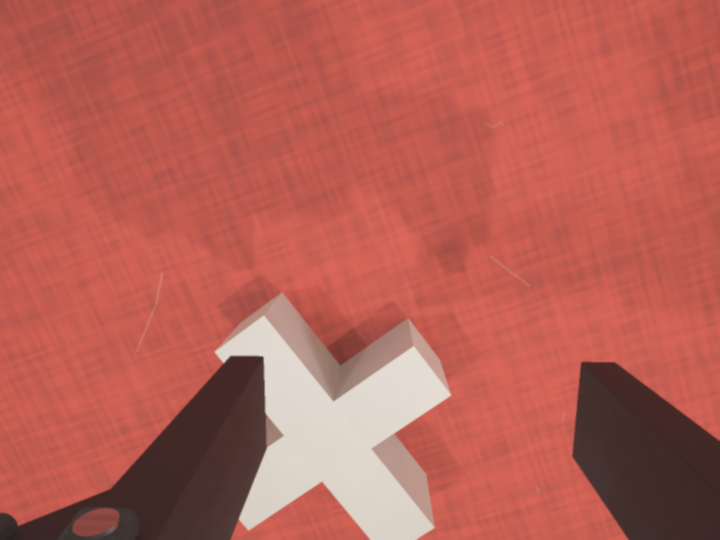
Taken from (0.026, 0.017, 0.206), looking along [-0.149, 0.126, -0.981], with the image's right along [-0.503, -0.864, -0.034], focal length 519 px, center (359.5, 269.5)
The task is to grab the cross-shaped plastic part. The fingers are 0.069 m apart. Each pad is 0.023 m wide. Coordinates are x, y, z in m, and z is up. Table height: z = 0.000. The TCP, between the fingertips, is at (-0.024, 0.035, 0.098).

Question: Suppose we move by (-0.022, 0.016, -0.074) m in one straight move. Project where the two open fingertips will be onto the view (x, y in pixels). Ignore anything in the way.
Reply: (303, 382) and (488, 386)

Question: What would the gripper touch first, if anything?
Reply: The cross-shaped plastic part
